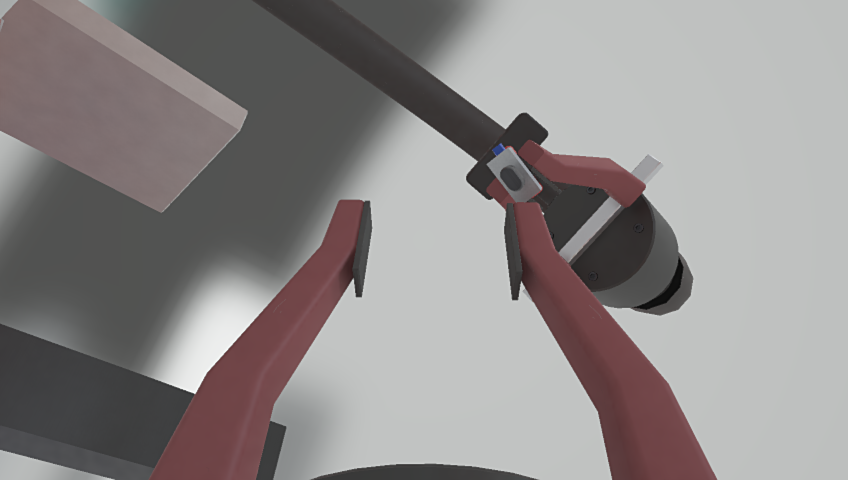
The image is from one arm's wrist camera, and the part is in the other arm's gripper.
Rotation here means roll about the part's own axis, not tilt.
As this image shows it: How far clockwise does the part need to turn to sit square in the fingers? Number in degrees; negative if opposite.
-12

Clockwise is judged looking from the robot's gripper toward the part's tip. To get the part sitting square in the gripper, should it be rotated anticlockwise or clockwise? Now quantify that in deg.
Clockwise, 12°

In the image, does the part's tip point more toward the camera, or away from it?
Toward

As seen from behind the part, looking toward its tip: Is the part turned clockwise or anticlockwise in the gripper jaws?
Anticlockwise
